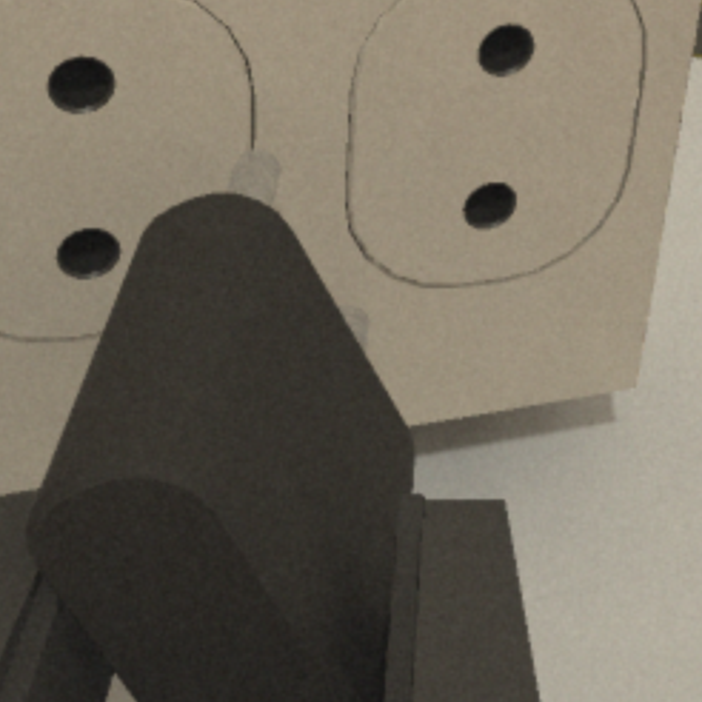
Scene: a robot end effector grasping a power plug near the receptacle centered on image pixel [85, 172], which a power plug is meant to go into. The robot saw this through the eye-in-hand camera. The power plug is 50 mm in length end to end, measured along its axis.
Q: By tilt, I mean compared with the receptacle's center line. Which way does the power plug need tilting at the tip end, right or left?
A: Left

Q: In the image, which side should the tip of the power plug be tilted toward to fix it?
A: Left

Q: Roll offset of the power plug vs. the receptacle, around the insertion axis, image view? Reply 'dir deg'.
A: ccw 29

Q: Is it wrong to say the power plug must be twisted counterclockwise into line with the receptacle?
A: Yes

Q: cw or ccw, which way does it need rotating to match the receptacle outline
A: cw

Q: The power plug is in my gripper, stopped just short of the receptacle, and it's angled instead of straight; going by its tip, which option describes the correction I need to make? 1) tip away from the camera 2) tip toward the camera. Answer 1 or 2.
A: 2

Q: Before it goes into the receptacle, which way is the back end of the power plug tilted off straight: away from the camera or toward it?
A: The back end is tilted 7° toward the camera.

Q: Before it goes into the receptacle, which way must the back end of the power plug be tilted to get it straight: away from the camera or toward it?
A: The back end must be tilted 7° away from the camera.

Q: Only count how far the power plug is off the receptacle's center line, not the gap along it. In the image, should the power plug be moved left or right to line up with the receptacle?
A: Left

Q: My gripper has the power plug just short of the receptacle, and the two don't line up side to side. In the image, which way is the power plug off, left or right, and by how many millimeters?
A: Right, 18 mm

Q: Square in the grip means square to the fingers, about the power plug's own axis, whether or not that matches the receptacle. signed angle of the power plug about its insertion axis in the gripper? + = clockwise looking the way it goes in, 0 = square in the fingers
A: -25°

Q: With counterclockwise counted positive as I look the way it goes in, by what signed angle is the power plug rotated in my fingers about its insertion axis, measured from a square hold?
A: 25°

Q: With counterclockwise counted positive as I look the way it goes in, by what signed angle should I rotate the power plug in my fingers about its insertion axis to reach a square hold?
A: -25°

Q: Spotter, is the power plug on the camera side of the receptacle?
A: No

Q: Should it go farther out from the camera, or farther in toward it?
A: Farther in toward the camera, 10 mm.

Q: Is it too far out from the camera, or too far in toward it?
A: Too far out from the camera, 10 mm.
